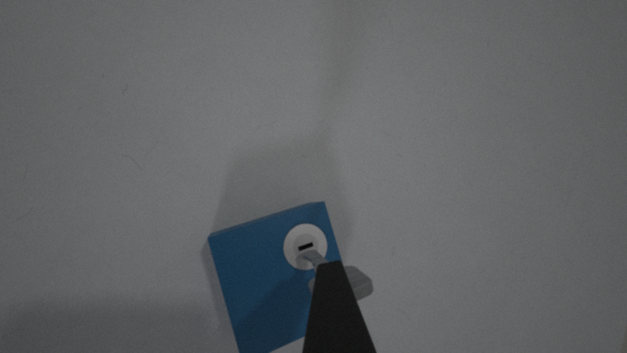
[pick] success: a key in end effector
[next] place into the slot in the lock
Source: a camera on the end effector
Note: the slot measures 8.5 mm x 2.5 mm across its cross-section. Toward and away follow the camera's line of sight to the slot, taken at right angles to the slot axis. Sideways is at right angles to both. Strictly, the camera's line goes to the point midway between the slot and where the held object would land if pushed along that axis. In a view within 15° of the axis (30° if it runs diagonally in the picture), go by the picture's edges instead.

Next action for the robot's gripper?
Swing the key's rear end 8 degrees up in the image and 8 degrees closer to the camera, pivoting on its tip. Shift the key 2 mm up in the image. Then push it straight in.
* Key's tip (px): (307, 252)
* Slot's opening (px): (305, 246)
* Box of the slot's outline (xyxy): [297, 241, 313, 251]
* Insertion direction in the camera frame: [-0.28, 0.11, 0.95]
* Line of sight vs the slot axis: 16 degrees
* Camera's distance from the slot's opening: 16.4 cm
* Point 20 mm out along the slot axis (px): (316, 251)
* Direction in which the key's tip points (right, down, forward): [-0.33, -0.08, 0.94]
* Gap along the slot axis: 7 mm
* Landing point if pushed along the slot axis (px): (303, 250)
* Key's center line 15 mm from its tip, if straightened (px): (315, 257)
